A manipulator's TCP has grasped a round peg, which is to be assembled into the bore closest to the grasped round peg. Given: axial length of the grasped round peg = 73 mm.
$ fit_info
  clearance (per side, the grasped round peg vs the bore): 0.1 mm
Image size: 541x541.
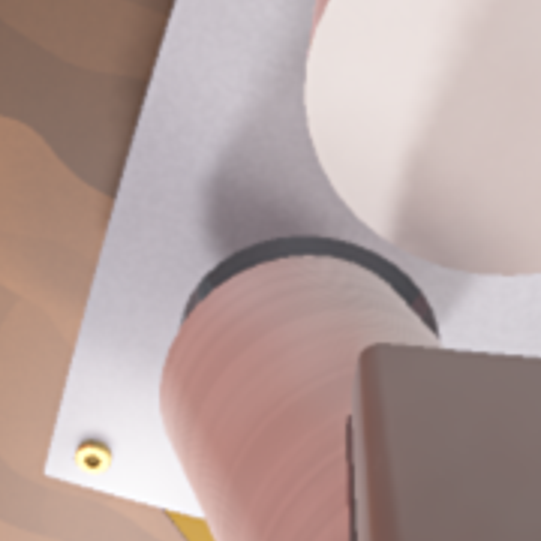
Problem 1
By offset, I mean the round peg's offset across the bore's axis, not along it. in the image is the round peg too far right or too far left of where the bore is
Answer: too far left
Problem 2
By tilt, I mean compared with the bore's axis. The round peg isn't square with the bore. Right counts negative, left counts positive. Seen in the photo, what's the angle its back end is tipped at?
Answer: -20°
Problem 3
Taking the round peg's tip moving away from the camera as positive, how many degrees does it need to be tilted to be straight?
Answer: -10°
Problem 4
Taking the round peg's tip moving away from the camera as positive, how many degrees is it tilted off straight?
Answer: 10°
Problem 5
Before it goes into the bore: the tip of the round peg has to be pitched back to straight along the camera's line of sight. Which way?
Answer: Toward the lens
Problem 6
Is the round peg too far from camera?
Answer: No
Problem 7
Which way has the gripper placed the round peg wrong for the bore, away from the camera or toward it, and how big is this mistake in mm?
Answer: Toward the camera, 2 mm.
